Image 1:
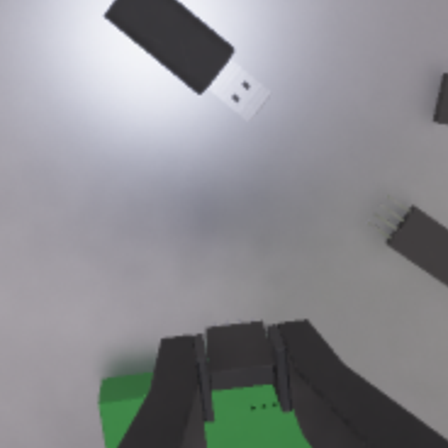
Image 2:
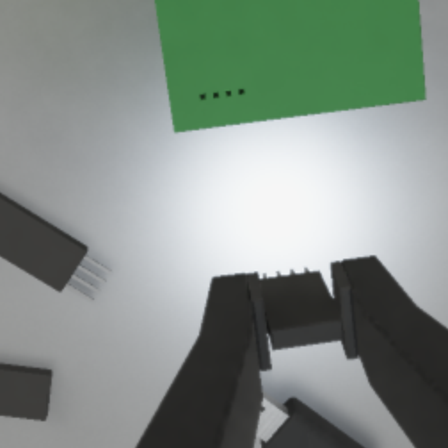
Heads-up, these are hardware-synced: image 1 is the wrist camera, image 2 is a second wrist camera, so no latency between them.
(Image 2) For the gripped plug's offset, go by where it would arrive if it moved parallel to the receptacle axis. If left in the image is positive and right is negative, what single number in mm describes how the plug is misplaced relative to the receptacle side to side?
-10.7 mm
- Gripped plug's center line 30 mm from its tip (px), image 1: (241, 372)
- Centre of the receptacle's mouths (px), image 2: (222, 94)
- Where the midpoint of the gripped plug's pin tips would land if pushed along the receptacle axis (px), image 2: (276, 234)
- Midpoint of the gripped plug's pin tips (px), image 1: (233, 321)
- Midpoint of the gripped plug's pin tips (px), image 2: (284, 271)
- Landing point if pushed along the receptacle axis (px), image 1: (224, 289)
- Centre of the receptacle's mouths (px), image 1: (269, 405)
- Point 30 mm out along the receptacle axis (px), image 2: (225, 119)
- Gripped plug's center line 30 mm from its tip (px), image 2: (304, 328)

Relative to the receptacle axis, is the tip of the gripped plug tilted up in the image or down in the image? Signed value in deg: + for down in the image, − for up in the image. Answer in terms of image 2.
0

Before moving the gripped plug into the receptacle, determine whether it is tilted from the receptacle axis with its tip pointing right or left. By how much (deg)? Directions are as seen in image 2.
Left, 2 degrees

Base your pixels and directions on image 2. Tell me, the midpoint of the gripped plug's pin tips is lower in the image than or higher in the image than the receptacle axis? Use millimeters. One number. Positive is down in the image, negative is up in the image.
28.3

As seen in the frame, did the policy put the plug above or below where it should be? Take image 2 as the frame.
Below
